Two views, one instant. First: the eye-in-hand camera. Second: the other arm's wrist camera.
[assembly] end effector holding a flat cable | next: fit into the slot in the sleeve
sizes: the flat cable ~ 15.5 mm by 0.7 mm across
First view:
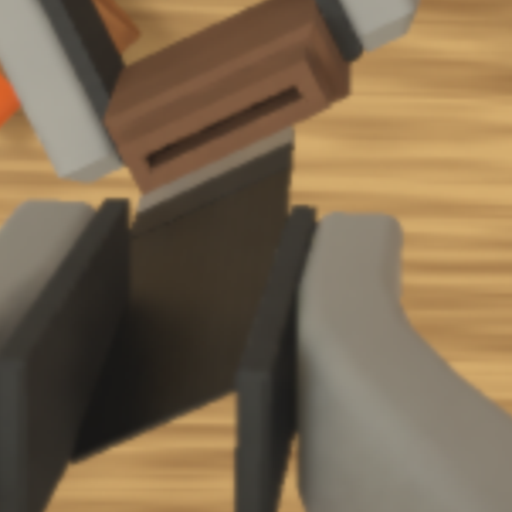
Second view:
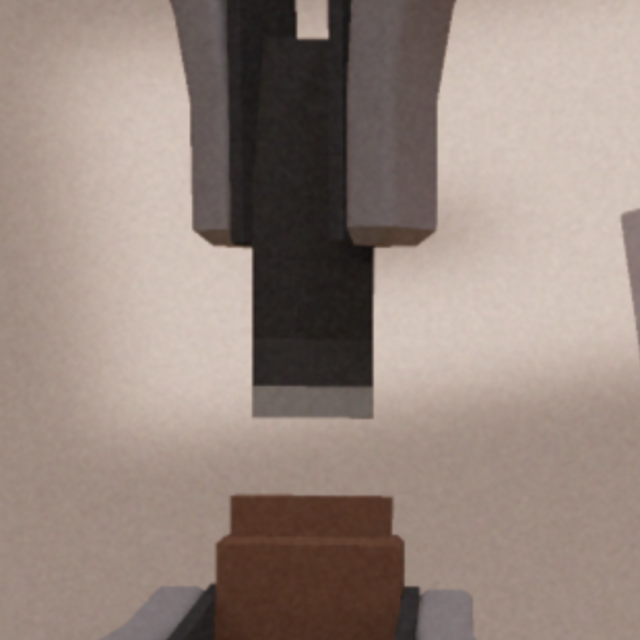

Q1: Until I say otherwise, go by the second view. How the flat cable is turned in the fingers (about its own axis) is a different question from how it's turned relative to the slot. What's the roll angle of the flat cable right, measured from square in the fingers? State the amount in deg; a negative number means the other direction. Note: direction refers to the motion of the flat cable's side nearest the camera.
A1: 27
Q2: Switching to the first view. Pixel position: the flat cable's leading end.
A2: (217, 164)
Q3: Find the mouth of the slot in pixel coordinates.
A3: (223, 128)
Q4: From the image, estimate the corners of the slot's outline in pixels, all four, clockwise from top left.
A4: (143, 157), (295, 86), (302, 99), (151, 170)
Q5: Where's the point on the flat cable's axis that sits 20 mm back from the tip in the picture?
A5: (201, 252)
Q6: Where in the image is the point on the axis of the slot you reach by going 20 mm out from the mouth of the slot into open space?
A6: (208, 207)
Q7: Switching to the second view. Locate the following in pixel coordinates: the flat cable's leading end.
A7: (312, 418)
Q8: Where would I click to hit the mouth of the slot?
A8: (313, 496)
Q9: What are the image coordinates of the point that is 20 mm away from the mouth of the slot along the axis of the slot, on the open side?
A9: (314, 338)
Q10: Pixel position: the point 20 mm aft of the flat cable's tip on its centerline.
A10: (313, 260)
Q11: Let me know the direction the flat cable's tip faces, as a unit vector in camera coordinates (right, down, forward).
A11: [-0.01, 1.00, 0.02]
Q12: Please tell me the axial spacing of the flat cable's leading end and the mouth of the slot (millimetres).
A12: 9.9
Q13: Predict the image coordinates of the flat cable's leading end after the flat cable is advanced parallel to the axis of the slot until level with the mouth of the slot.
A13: (311, 496)
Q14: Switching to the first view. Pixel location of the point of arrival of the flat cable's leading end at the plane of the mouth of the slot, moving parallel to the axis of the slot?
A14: (224, 127)
